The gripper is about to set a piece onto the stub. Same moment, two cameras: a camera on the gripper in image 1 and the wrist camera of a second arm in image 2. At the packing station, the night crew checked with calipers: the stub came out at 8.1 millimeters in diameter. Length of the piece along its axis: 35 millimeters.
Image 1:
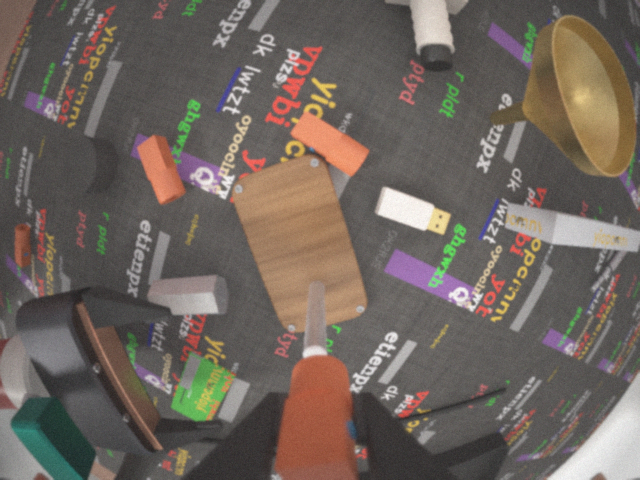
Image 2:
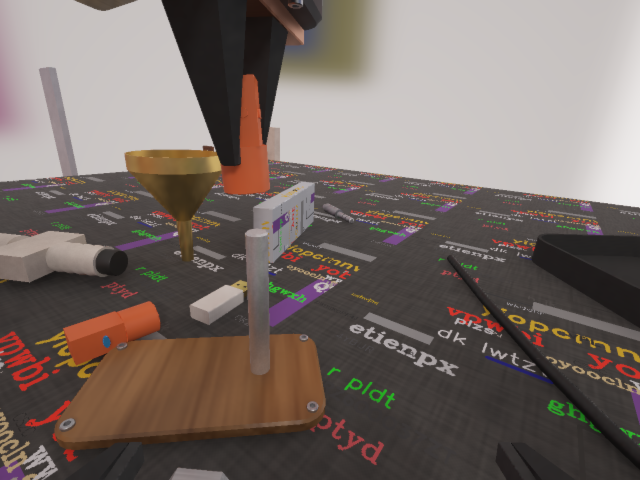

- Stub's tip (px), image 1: (315, 356)
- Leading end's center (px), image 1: (320, 376)
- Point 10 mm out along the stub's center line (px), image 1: (314, 375)
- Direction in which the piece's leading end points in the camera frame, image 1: [0.00, -0.15, 0.99]
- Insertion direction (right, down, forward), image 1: [0.00, -0.22, 0.97]
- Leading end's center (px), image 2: (247, 190)
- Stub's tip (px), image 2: (256, 231)
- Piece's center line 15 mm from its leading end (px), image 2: (242, 145)
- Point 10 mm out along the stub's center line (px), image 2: (255, 204)
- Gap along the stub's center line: 14.2 mm
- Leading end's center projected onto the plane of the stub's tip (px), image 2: (248, 229)
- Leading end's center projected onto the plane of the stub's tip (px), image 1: (320, 348)
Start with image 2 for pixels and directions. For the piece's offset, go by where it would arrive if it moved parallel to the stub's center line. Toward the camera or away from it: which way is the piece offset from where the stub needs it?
Away
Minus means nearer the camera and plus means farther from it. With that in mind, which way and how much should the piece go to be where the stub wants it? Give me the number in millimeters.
-2.9 mm
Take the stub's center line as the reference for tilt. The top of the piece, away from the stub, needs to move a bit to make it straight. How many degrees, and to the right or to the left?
4° to the right
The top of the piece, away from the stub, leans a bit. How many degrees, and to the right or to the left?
4° to the left
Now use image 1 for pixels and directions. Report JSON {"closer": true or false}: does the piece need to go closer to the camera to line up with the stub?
{"closer": false}
